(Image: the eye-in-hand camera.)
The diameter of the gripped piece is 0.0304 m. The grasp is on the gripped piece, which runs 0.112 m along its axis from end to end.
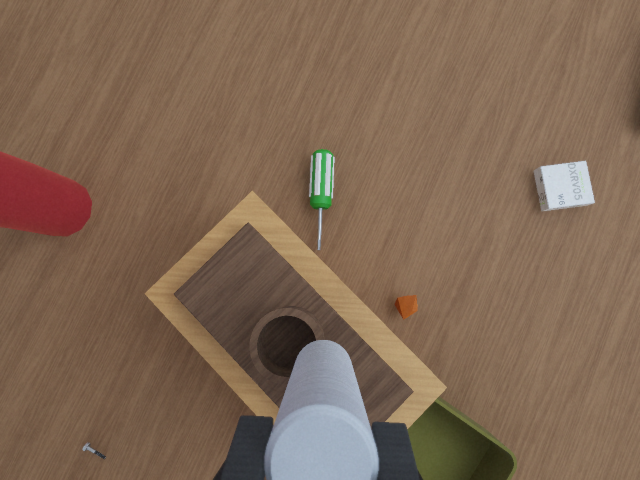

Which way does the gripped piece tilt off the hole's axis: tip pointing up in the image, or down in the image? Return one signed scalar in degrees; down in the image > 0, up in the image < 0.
-2
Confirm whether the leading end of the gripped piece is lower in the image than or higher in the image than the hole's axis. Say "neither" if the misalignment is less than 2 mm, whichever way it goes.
lower
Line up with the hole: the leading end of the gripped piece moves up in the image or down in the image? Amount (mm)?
up, 10.8 mm
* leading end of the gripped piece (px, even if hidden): x=323, y=368
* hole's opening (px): x=286, y=345
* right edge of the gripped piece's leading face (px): x=348, y=368
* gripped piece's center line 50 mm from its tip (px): x=322, y=395
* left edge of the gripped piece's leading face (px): x=298, y=368
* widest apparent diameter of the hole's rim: 61 px
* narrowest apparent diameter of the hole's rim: 59 px
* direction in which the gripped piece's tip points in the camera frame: [0.02, 0.08, 1.00]
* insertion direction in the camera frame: [0.02, 0.12, 0.99]
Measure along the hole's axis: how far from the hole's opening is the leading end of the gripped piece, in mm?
Hard to tell when looking along the axis: probably 0 to 16 mm. A side view would settle it.
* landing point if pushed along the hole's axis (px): x=323, y=366
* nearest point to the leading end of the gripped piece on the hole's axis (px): x=285, y=347
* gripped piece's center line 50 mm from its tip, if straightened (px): x=322, y=390
